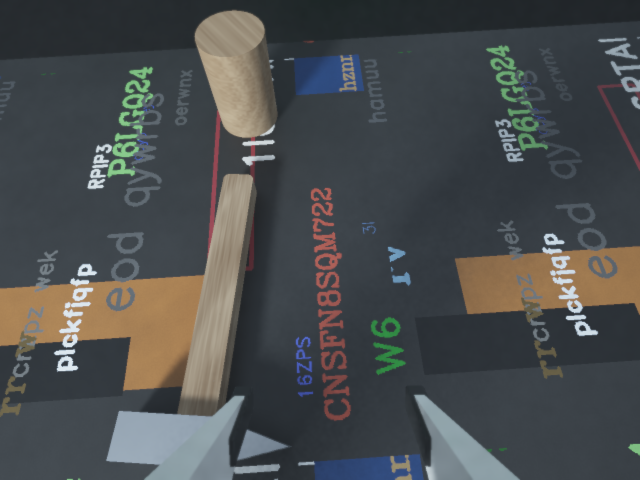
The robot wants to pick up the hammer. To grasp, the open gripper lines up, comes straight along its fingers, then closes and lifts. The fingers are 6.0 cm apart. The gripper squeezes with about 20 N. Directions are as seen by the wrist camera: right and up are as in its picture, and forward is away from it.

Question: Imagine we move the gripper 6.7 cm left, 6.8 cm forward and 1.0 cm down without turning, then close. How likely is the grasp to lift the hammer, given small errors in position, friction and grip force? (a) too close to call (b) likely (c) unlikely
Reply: b

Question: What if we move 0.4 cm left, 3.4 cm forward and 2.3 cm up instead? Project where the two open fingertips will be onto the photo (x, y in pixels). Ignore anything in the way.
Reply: [257, 322] and [382, 321]

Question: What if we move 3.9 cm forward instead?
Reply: [266, 367] and [388, 366]
